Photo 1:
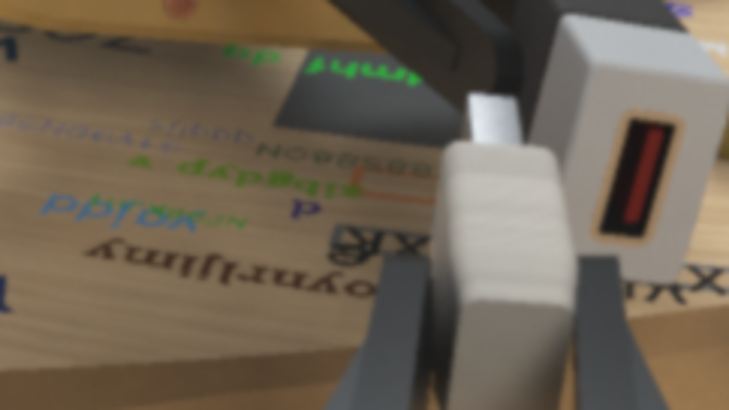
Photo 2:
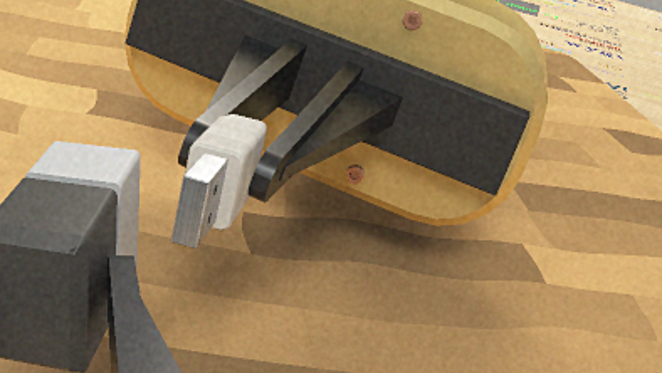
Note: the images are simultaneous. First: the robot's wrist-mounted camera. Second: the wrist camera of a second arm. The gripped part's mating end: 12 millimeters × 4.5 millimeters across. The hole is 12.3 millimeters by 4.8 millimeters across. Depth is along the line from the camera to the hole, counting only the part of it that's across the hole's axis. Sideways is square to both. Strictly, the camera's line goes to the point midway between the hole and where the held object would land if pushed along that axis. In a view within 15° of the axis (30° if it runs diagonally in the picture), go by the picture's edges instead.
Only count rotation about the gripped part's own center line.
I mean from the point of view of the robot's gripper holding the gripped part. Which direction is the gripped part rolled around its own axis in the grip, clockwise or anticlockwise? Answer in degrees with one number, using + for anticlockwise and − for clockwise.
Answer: -8

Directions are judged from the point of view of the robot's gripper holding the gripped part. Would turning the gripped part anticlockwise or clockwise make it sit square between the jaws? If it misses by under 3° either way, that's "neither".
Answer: Anticlockwise

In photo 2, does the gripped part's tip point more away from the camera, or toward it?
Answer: Toward

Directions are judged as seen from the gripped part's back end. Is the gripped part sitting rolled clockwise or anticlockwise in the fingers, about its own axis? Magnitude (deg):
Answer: 8° clockwise

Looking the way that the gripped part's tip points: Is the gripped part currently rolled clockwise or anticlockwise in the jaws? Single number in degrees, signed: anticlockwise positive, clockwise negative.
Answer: -8
